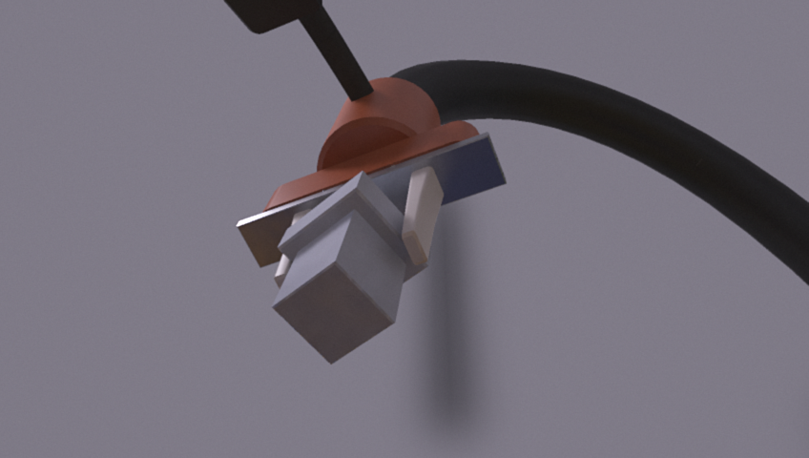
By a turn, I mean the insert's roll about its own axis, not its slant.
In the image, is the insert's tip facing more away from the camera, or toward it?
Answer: Toward
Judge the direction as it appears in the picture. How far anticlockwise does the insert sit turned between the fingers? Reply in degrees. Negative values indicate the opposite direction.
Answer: 18
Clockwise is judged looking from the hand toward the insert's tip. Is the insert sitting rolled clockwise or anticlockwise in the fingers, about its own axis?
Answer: Clockwise
